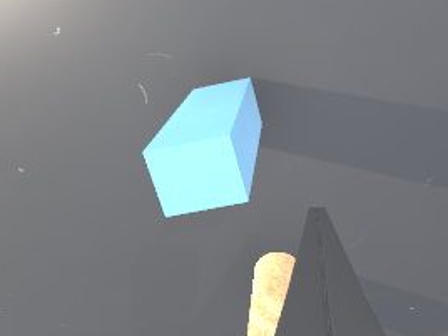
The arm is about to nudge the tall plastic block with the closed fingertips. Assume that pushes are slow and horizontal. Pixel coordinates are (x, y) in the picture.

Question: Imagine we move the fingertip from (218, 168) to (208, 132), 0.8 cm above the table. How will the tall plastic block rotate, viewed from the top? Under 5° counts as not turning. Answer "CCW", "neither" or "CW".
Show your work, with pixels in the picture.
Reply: In the picture, it goes mostly up.
The center of mass is at (215, 134). Projected to the push's height, it's at (225, 111).
The push's line passes left of the center of mass.
Pushing up, left of the center of mass, turns it clockwise.
Answer: CW
